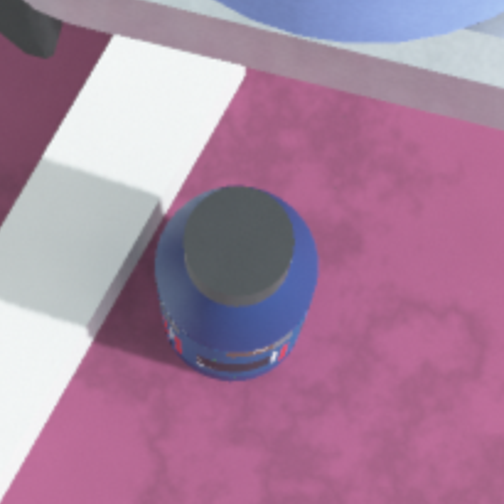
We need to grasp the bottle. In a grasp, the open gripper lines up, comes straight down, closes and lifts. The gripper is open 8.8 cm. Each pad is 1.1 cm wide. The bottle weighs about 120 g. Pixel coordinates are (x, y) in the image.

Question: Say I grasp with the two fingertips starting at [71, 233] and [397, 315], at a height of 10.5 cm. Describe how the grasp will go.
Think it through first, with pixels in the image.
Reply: Way in: clear.
The fingers overlap it by 2.1 cm from their tips.
Width at the pads: 2.7 cm
Once gripped, the pads press on it about 5° from head-on.
Weight: about 120 g
Center of mass: [235, 284], 0.5 cm horizontally from the middle of where it's gripped
The pads can hold that.
Answer: It's held firmly, and lifts cleanly.
